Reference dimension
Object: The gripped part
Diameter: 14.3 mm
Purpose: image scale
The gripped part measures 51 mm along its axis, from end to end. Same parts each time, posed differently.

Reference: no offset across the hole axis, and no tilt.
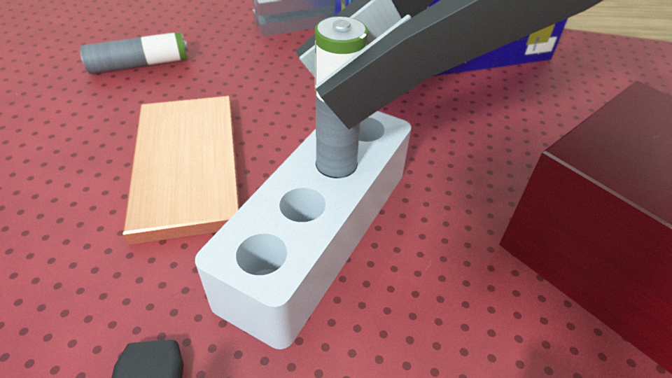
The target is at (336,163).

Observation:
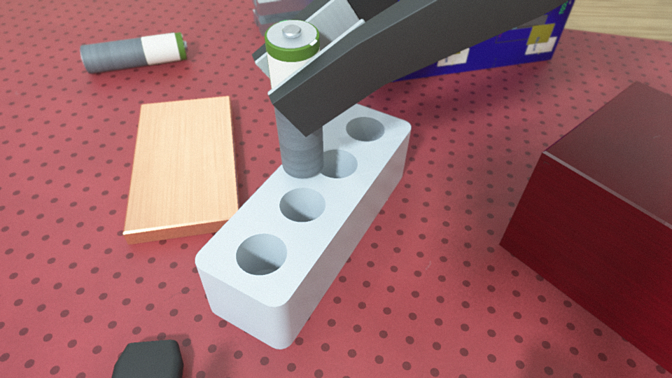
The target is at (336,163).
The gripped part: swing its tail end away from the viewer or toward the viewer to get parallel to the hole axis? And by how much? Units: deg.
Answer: 4.4° away
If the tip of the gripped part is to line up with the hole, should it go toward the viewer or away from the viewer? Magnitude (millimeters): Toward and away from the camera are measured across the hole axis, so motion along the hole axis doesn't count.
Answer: 1.6 mm away
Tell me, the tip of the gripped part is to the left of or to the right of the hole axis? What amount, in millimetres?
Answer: 11.6 mm left
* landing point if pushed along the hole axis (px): (303,166)

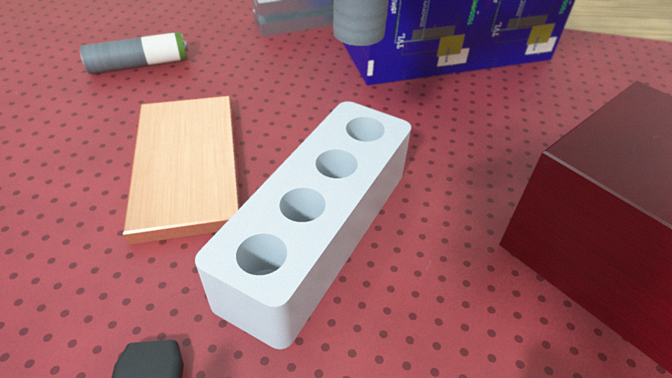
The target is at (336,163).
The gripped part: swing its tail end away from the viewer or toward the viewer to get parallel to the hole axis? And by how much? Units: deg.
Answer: 0.0°
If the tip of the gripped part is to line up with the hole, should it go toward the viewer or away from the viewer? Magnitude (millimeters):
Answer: 2.6 mm toward
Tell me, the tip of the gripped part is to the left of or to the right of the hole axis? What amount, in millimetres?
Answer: 4.8 mm right
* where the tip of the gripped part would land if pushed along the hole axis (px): (350,159)

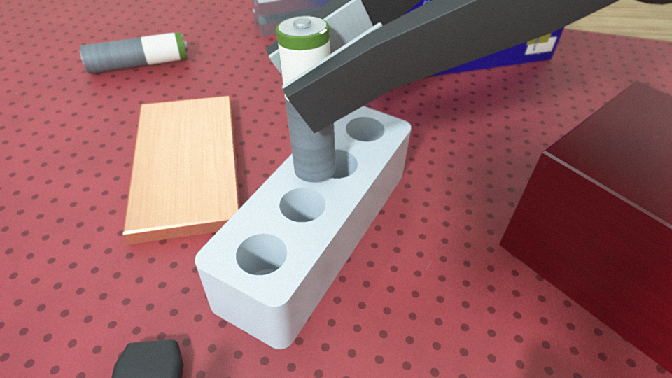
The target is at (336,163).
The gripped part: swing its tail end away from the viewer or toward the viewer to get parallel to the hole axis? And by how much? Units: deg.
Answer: 4.6° toward
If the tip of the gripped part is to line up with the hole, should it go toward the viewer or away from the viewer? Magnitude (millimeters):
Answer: 4.0 mm away
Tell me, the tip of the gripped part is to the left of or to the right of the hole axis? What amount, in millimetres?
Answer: 7.3 mm left
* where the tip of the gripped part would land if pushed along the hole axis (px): (315,171)

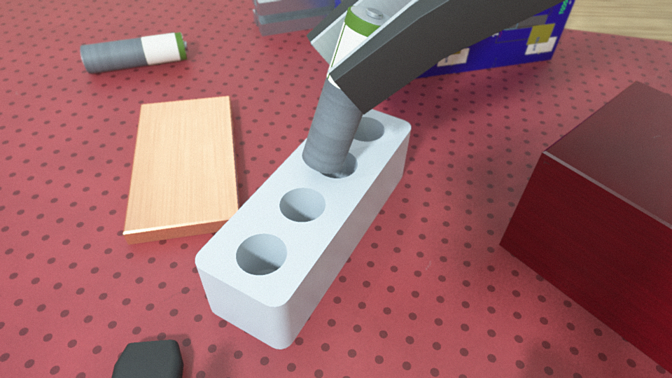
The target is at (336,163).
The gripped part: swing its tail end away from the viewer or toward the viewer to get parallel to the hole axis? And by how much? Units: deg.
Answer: 8.3° toward
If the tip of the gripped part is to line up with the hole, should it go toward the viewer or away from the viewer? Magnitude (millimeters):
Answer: 4.0 mm away
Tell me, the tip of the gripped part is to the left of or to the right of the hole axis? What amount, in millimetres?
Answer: 4.9 mm left
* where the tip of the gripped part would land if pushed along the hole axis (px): (322,171)
